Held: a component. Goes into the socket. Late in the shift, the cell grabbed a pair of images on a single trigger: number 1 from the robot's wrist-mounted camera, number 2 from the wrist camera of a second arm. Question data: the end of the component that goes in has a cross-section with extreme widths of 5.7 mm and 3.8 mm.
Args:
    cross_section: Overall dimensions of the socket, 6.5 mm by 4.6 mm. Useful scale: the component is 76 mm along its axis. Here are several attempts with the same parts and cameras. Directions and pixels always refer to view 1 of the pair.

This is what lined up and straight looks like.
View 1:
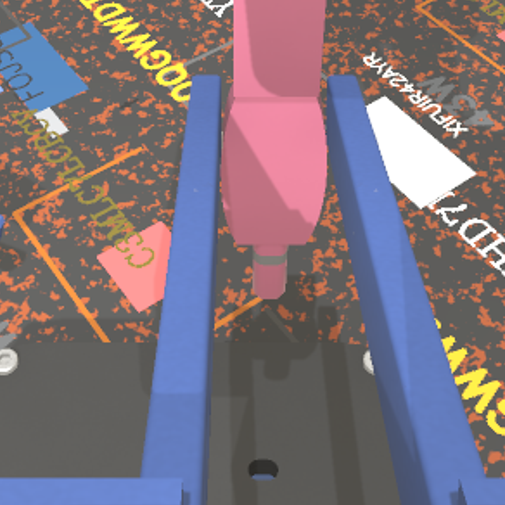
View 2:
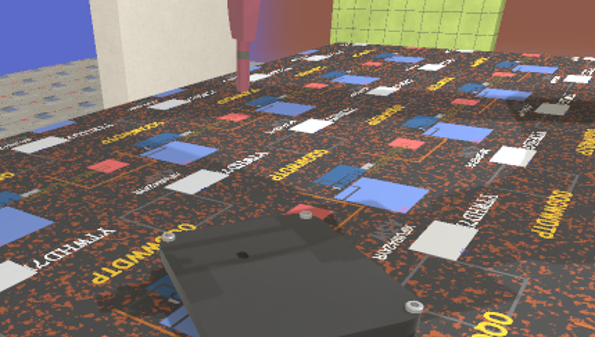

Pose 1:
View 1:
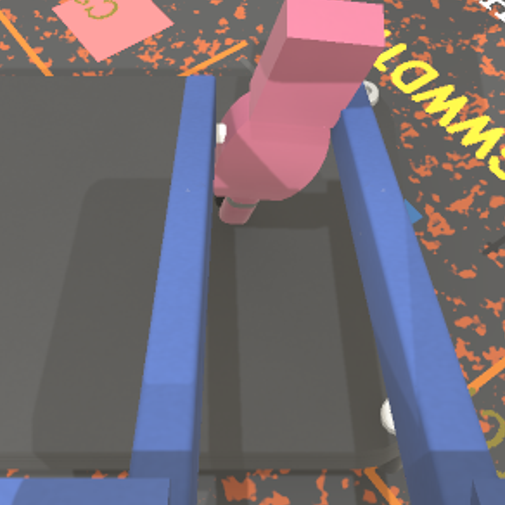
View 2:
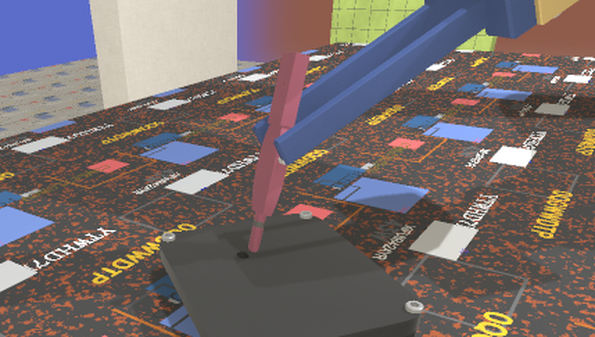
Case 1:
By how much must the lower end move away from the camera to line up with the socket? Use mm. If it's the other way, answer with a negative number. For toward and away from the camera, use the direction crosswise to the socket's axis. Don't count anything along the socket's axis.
4.6
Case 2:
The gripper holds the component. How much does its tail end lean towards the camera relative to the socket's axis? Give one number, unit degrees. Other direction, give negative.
16.6
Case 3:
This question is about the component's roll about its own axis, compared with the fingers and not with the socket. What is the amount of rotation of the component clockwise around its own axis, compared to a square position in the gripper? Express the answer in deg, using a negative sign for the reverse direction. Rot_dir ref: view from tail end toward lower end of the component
1.4

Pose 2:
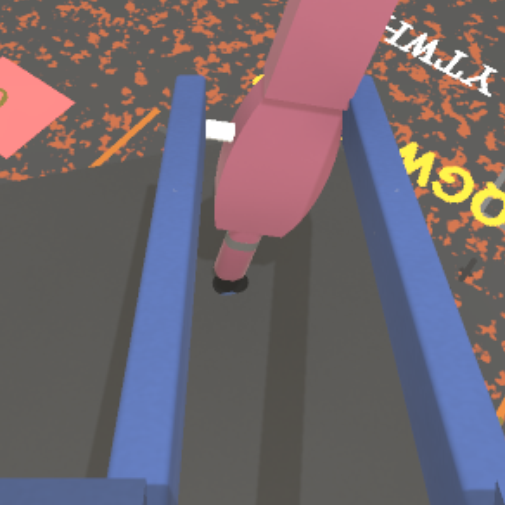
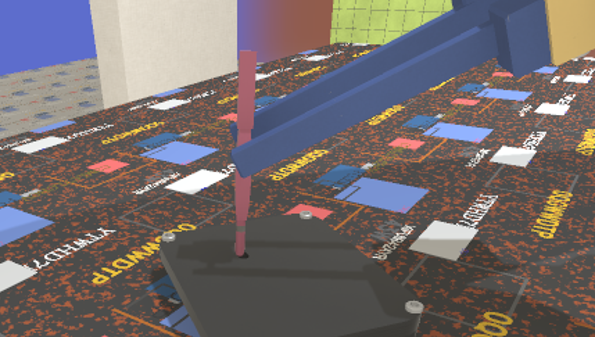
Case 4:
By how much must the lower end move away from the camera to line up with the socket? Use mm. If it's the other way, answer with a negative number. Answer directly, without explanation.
-1.3
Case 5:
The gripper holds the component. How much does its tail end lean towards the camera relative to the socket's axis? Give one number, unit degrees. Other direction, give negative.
1.6
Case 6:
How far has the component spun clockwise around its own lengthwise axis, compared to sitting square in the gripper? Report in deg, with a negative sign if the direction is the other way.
0.5

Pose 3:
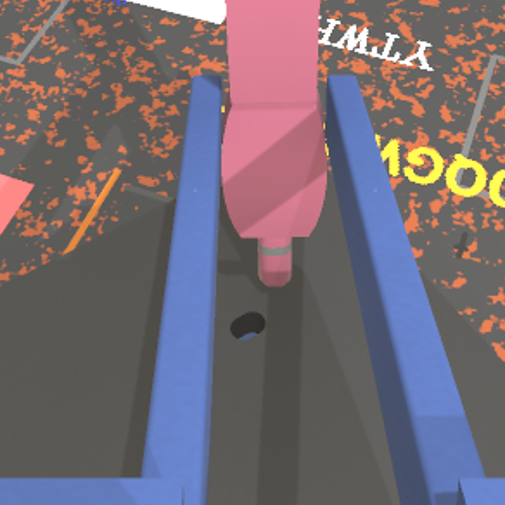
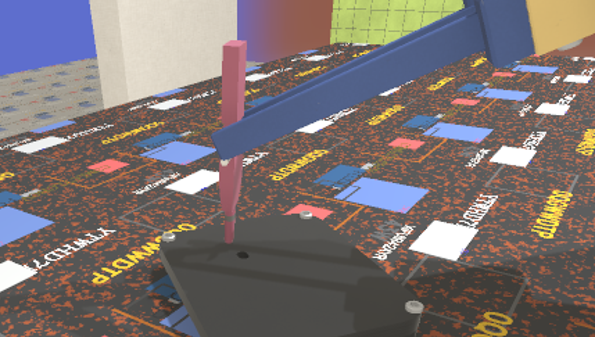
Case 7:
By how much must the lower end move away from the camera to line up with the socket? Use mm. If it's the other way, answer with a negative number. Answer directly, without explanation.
-7.1
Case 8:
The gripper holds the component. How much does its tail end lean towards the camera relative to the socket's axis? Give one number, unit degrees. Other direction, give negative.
2.7
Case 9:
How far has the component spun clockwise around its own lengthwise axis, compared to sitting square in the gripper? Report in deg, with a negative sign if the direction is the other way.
-0.1
